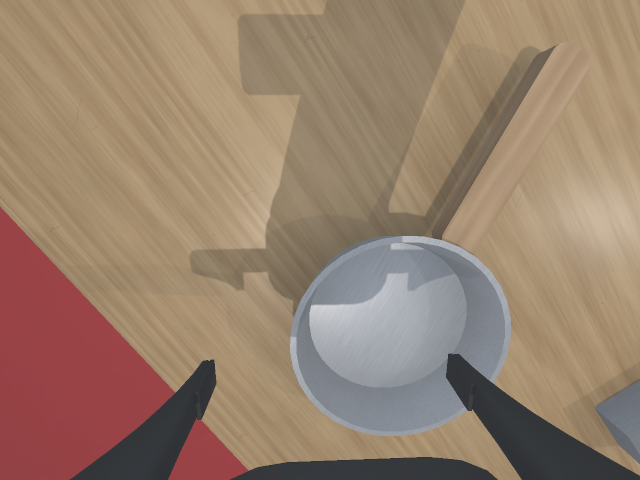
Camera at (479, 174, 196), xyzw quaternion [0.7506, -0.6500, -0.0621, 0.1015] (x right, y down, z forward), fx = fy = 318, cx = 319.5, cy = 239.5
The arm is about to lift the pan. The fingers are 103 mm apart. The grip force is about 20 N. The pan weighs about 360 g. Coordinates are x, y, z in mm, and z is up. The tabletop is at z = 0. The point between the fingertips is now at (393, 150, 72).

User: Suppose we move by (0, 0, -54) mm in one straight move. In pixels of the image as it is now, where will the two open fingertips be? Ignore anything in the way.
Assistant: (240, 314) and (409, 311)

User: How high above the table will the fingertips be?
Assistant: 18 mm

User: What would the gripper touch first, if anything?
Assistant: Nothing
